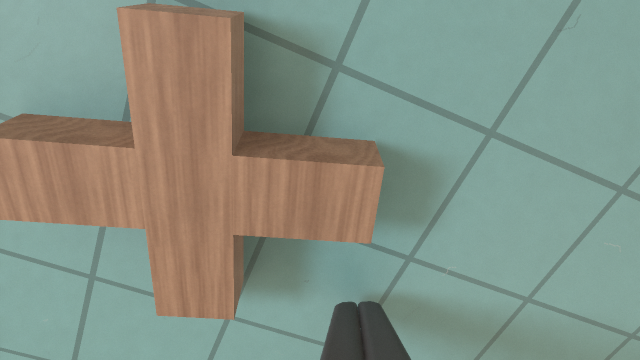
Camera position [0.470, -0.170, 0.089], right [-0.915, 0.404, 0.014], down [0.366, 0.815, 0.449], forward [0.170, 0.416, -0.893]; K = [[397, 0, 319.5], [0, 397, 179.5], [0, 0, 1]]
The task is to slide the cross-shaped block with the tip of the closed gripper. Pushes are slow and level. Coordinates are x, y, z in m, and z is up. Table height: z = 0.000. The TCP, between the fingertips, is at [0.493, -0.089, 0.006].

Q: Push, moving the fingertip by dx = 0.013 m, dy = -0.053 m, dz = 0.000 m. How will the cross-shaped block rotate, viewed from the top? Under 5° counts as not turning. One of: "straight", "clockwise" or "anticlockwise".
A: anticlockwise

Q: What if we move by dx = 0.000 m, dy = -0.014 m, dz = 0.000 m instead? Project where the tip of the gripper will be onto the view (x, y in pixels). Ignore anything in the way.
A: [338, 276]

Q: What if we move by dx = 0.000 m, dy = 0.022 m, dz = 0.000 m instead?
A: [382, 358]
